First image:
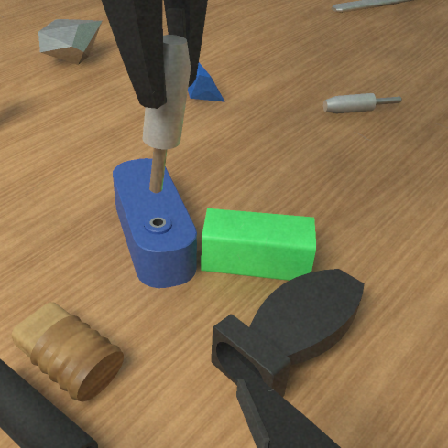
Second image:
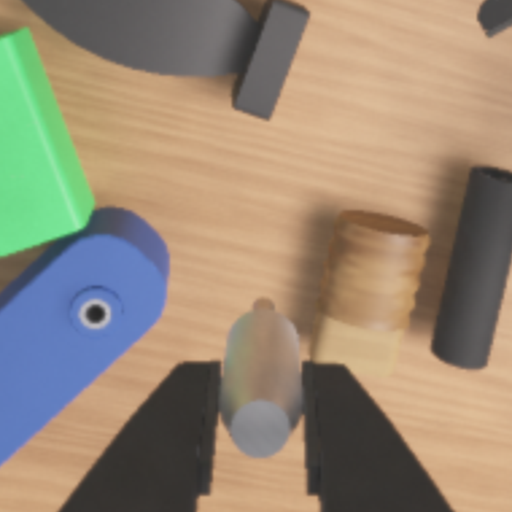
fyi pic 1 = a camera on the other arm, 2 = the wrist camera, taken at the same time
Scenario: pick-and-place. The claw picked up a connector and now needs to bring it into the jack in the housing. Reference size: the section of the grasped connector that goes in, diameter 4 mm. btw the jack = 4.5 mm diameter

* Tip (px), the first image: (155, 190)
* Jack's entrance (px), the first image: (157, 222)
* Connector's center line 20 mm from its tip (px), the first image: (162, 133)
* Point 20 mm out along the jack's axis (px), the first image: (156, 183)
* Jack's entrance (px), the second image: (95, 314)
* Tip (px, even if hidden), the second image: (263, 307)
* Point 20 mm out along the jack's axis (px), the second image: (82, 356)
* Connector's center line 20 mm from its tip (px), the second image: (262, 348)
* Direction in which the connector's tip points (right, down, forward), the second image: [-0.04, -0.06, 1.00]
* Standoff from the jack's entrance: 44.4 mm
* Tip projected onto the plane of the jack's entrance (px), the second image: (251, 224)
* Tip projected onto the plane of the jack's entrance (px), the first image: (159, 291)
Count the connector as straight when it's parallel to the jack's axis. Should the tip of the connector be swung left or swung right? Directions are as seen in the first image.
It should be swung right.
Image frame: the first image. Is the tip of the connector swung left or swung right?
It's swung left.
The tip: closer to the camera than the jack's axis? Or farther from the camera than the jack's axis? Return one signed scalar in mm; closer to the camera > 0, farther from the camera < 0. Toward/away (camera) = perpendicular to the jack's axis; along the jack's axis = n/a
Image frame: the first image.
39.6
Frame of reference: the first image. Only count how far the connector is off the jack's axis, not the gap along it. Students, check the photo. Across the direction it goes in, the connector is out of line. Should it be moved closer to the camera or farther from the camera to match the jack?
Farther
